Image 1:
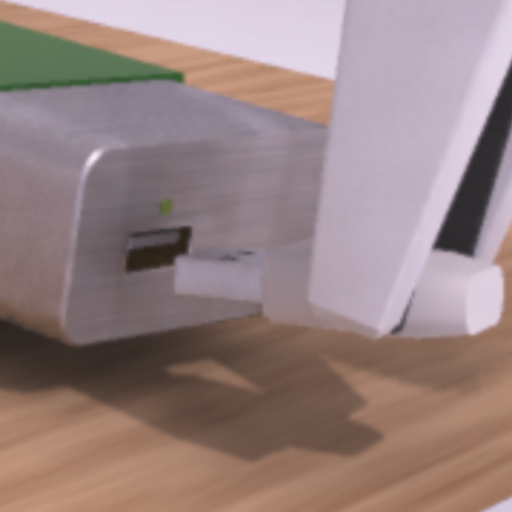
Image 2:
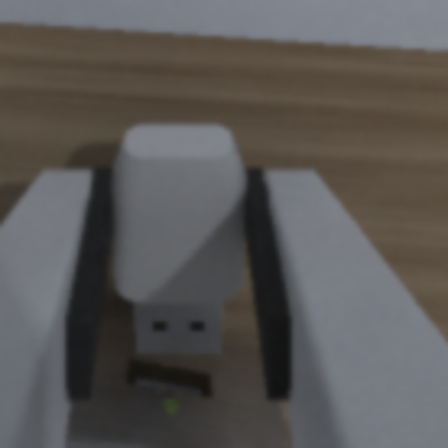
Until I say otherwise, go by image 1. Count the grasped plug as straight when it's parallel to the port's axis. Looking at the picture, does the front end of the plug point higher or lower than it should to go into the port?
lower
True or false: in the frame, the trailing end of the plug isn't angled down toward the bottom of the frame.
True
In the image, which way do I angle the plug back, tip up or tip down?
Tip up
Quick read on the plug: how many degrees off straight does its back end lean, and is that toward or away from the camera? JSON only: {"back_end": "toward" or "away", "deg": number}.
{"back_end": "away", "deg": 11}
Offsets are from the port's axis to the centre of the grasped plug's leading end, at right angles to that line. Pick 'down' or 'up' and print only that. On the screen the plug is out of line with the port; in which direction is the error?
down
